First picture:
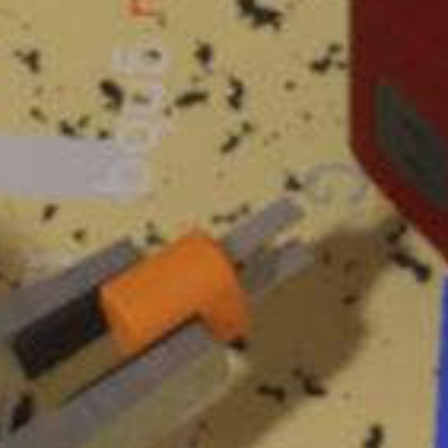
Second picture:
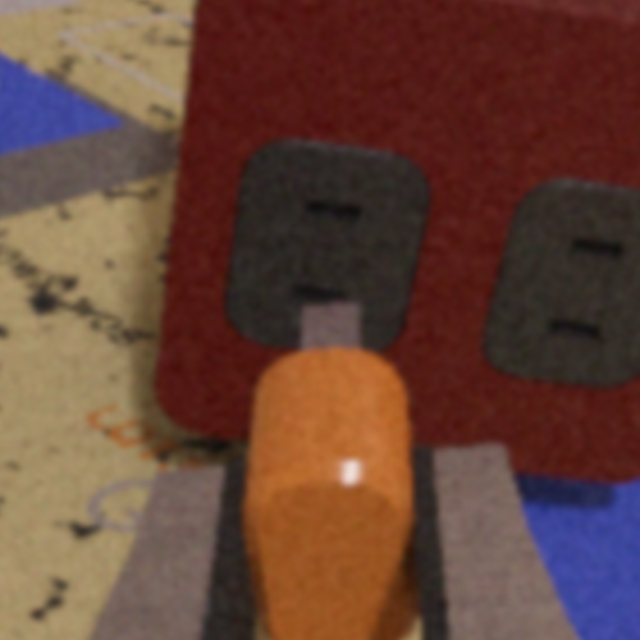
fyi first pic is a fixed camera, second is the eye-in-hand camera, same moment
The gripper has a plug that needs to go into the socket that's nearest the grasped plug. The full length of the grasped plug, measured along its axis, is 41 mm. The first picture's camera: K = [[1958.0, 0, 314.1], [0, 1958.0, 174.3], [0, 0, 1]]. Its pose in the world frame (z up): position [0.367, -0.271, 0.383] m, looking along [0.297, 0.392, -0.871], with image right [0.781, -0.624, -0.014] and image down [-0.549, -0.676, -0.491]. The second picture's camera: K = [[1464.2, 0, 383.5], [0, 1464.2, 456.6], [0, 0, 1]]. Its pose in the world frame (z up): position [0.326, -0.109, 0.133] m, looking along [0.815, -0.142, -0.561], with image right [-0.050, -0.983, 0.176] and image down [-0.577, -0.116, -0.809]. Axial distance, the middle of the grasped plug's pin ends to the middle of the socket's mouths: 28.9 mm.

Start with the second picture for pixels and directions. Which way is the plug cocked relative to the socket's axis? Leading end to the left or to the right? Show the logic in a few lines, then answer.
Leading end at (336, 356)
30 mm back along its center line: (334, 506)
If it were straight, that would be at (343, 512)
The difference has a component of 8.6 px to the left
At about 9.94 px/mm, that's 8.6 / 9.94 = 0.9 mm
Its tail end leans asin(0.9 / 30) = 2° that way, so its leading end points to the right
Answer: right
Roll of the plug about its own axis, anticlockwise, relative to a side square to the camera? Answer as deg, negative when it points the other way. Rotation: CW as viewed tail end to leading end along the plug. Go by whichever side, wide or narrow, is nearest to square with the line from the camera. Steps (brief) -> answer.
Across its leading end, its midline runs from (310, 359) to (363, 354)
Square to the camera, that would run from (309, 356) to (363, 357)
So it's rolled about 6° anticlockwise
Answer: 6
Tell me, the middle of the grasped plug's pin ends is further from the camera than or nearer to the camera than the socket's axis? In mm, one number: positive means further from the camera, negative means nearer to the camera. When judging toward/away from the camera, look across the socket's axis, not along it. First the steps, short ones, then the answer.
The second picture: leading end at (336, 356), socket at (325, 254)
The first picture: leading end at (301, 226), socket at (412, 147)
Let g be the gap along the axis, d the offset away from the second picture's camera, and s the offset to the right in the second picture
s ≈ 0.9 mm
In the second picture it looks 12.0 mm out along the axis: 0.46 g + 0.89 d = 12.0
In the first picture it looks 26.6 mm out along the axis: 0.94 g + 0.28 d - 0.19 s = 26.6
Solving: g = 28.9 mm, d = -1.5 mm
Answer: -1.5
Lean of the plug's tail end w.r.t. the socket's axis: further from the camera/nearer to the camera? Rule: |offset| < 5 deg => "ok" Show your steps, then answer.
Leading end at (336, 356)
30 mm back along its center line: (334, 506)
If it were straight, that would be at (343, 512)
The difference has a component of 5.8 px nearer to the camera
At about 7.91 px/mm, that's 5.8 / 7.91 = 0.7 mm
Its tail end leans asin(0.7 / 30) = 1° that way, so its leading end points further from the camera
Answer: ok
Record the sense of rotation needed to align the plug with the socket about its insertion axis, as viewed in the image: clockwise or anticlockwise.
clockwise
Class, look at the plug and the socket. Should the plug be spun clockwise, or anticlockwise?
clockwise
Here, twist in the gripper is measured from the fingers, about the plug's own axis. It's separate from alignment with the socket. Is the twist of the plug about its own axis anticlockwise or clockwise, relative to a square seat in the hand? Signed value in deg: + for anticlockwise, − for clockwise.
0
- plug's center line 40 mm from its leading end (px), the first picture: (131, 337)
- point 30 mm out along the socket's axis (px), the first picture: (295, 231)
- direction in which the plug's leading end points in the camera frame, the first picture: [0.80, -0.52, 0.30]
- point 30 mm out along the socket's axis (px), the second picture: (329, 372)
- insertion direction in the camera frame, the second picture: [-0.05, -0.58, 0.82]
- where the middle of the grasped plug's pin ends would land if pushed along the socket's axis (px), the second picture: (331, 244)
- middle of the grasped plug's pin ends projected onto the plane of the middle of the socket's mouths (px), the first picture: (415, 145)
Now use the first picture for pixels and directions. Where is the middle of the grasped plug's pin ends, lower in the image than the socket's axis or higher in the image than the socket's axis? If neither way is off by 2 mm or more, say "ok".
ok
